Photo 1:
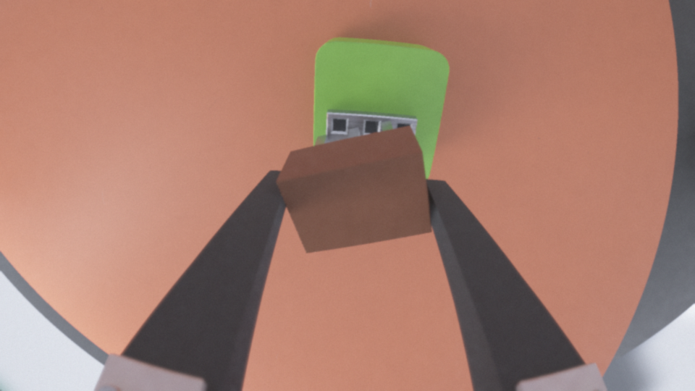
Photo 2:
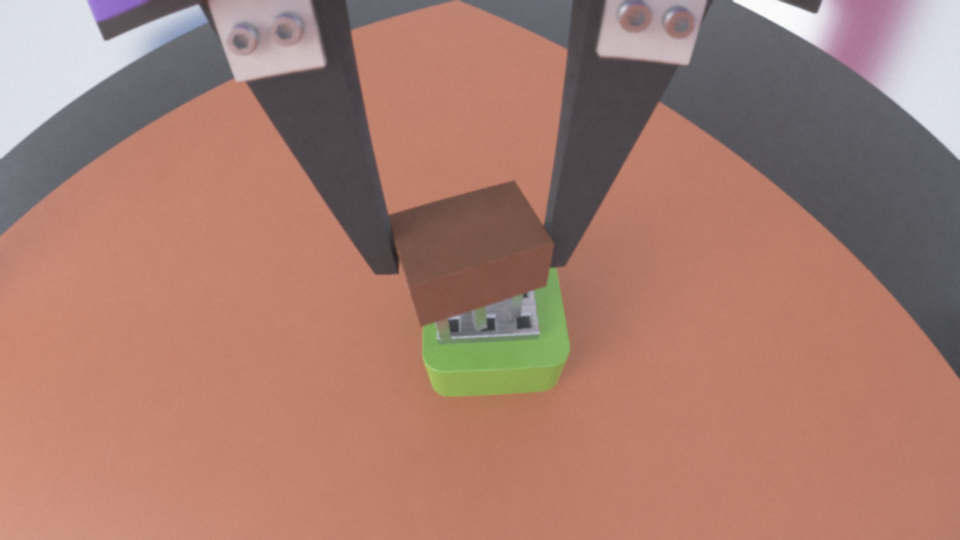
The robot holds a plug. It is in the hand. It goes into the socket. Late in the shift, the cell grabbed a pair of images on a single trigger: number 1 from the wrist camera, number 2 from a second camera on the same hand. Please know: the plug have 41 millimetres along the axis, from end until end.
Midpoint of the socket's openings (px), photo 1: x=370, y=142
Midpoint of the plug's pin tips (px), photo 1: x=358, y=147
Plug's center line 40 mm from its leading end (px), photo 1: x=358, y=207
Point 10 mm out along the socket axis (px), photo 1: x=371, y=153
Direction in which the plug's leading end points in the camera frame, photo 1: [0.03, -0.53, 0.85]
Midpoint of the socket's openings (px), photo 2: x=486, y=307
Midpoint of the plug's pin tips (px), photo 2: x=473, y=310
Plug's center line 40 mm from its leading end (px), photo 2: x=467, y=229
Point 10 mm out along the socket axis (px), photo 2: x=486, y=291
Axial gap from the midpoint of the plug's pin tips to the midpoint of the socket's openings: 1.4 mm
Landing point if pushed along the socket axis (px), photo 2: x=473, y=312
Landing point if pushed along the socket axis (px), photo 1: x=358, y=145

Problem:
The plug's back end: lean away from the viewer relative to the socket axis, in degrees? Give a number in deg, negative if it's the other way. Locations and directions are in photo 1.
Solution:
-0.8

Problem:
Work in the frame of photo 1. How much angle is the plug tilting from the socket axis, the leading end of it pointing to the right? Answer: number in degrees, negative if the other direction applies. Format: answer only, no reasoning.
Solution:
0.7

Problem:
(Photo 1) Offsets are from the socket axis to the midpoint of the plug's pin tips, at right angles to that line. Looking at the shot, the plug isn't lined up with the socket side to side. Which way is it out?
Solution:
Left

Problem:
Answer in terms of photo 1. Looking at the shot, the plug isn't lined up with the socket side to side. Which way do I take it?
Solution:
Right

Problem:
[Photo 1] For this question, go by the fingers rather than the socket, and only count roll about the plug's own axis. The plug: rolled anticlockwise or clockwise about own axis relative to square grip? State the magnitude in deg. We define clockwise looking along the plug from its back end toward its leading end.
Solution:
Anticlockwise, 17.1°

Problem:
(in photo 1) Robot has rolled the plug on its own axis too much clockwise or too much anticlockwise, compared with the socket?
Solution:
anticlockwise

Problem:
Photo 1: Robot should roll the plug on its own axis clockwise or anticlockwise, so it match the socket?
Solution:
clockwise

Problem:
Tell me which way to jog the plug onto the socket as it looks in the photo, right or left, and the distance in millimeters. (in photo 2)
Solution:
Right, 4.4 millimeters

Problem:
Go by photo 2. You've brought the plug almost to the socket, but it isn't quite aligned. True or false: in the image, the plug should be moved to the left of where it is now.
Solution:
False
